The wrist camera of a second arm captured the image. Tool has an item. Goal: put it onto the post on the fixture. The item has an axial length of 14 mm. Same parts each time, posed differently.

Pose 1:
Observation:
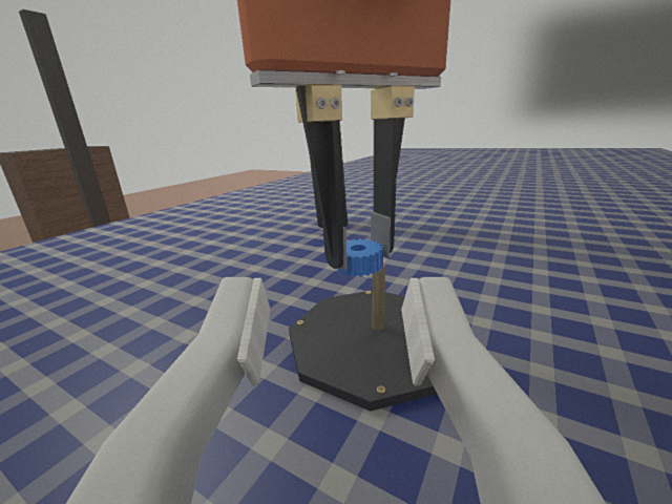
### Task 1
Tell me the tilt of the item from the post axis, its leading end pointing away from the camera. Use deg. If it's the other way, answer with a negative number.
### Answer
1.3
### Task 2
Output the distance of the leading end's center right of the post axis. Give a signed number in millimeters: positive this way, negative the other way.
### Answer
-13.5
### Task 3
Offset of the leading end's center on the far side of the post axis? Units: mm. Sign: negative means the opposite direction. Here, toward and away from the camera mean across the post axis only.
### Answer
-3.7
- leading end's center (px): (359, 266)
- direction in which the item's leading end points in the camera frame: [0.07, 0.92, 0.39]

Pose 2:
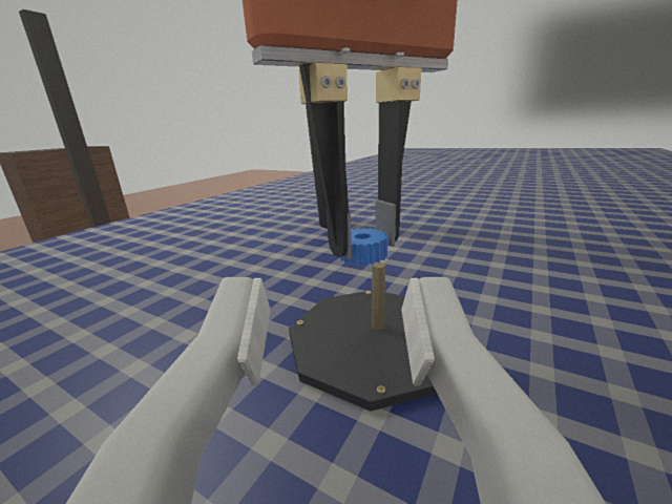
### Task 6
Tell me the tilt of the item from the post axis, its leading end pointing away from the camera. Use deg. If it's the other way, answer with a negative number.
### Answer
0.8
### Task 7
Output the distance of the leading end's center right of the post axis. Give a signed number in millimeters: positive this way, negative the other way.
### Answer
-10.5
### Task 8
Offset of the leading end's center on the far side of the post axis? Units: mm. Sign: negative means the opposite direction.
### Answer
-6.1
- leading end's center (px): (363, 255)
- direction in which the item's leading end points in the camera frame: [0.07, 0.92, 0.38]

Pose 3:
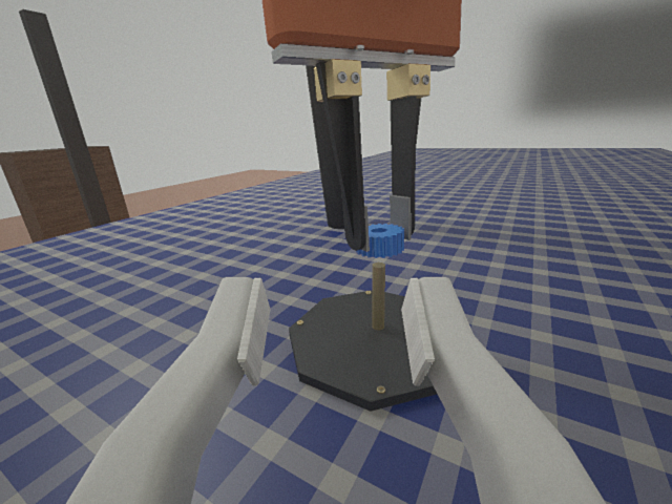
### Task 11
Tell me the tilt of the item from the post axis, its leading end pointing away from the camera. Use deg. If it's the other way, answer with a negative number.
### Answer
-1.7
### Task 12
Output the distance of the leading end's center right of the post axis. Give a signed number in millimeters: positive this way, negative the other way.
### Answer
0.6
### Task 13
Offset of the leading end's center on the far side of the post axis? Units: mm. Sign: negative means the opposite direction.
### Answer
-1.3
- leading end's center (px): (379, 249)
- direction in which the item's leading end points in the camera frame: [0.09, 0.94, 0.34]

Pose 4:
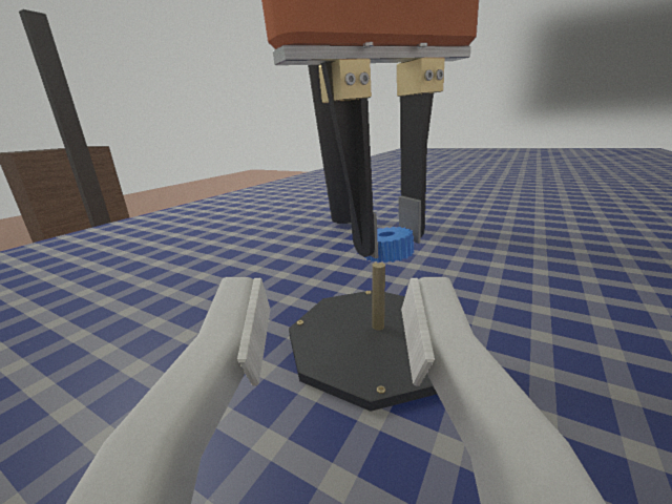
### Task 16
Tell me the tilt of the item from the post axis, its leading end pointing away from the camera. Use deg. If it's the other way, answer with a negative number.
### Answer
-2.2
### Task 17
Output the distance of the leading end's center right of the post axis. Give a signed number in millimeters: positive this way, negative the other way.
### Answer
6.6
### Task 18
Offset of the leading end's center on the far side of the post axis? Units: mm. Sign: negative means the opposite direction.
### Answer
-7.6
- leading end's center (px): (388, 253)
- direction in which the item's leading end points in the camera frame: [0.15, 0.94, 0.32]

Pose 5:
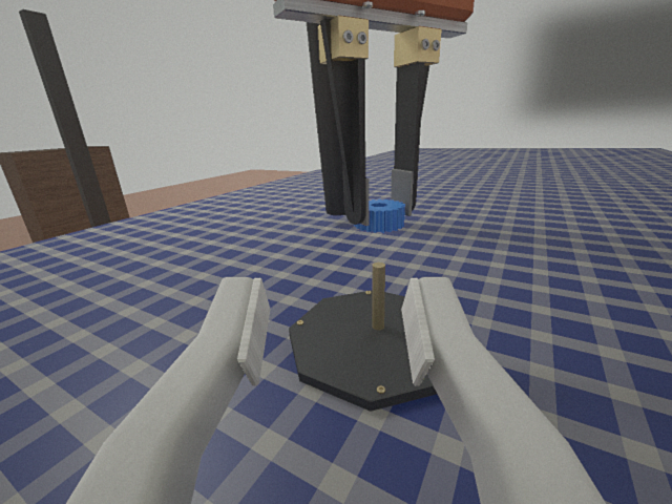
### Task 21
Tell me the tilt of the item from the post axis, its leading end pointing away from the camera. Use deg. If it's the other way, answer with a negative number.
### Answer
0.0
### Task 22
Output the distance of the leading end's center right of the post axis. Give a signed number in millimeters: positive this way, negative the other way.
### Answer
0.0
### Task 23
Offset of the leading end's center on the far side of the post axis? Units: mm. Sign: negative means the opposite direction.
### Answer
0.0
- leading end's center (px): (379, 225)
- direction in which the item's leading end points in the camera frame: [0.04, 0.93, 0.37]

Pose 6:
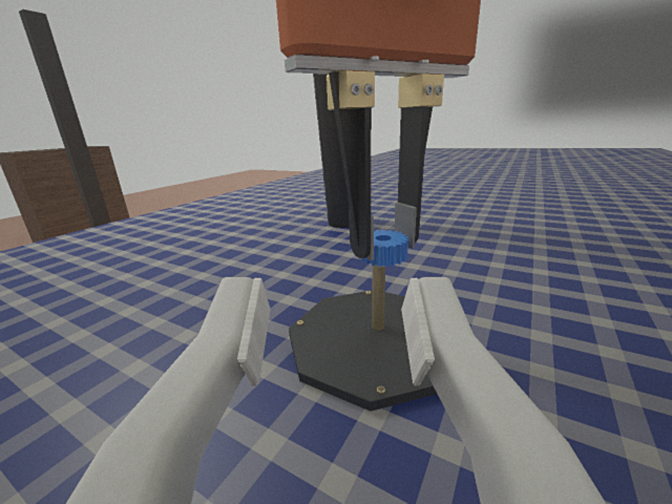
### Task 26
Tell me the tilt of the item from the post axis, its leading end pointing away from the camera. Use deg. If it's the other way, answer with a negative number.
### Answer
1.3
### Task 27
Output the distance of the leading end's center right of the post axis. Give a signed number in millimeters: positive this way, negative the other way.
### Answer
3.0
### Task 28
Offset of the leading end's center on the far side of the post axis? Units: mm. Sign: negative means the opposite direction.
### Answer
-0.2
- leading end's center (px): (383, 256)
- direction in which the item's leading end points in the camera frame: [0.05, 0.92, 0.39]

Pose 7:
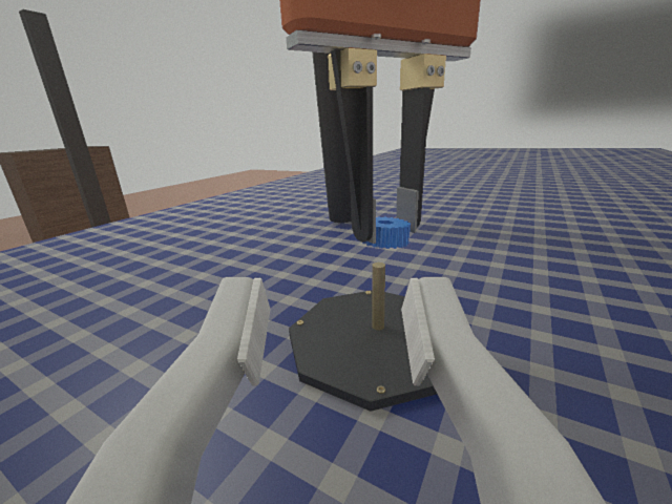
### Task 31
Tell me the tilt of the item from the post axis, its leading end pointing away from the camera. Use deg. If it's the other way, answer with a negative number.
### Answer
-4.0
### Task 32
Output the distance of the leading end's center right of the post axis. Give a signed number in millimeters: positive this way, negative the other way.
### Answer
3.5
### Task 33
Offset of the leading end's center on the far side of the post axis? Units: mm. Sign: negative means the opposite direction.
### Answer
2.2
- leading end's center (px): (384, 241)
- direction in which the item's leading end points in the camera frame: [-0.02, 0.95, 0.32]

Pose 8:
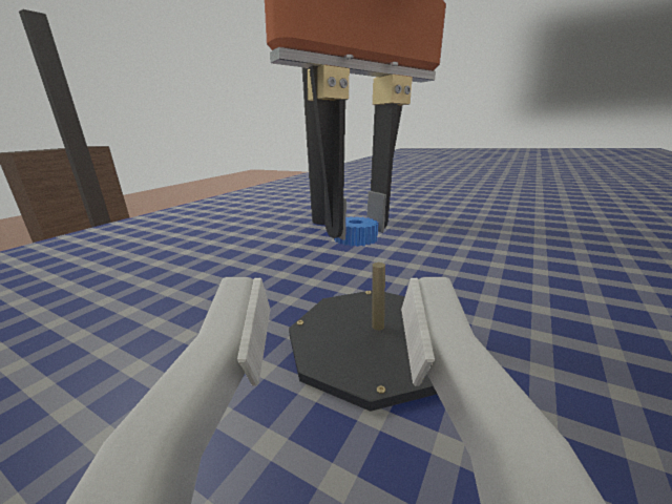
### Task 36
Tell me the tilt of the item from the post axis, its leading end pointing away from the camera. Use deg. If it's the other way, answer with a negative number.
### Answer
-2.3
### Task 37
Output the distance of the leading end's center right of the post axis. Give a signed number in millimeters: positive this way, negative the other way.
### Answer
-16.7
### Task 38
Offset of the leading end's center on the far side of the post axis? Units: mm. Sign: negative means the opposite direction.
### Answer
21.3
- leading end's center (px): (355, 239)
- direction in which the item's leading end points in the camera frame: [-0.01, 0.94, 0.34]
